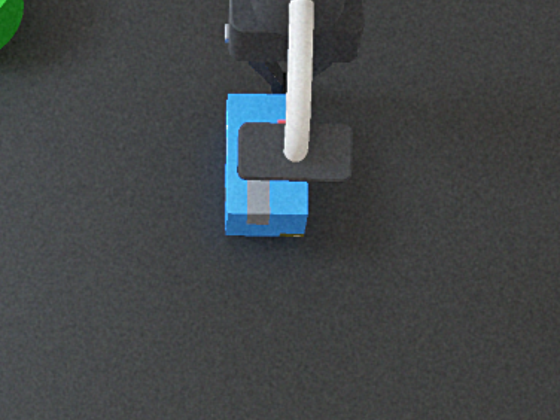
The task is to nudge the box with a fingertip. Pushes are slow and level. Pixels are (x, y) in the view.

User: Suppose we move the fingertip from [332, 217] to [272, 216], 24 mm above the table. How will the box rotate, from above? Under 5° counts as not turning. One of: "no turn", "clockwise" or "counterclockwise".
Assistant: clockwise
